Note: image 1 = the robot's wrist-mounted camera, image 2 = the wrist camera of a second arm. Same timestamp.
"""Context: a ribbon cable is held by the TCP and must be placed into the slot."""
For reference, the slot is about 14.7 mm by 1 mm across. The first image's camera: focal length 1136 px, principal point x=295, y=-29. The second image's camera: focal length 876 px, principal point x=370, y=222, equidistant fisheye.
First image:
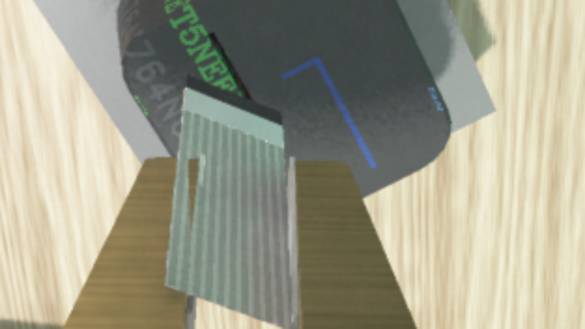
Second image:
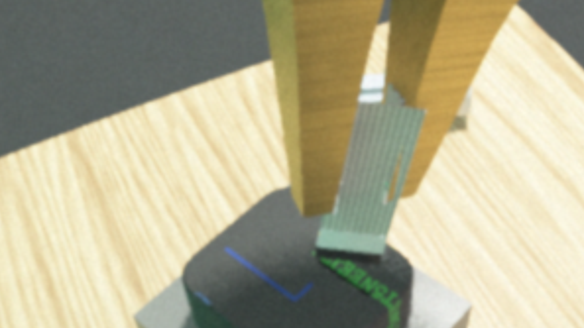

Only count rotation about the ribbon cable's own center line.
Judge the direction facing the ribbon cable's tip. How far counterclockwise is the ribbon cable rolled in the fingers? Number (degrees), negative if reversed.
23.1

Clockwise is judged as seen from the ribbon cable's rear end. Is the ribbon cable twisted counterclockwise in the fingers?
no

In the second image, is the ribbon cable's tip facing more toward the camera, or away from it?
away
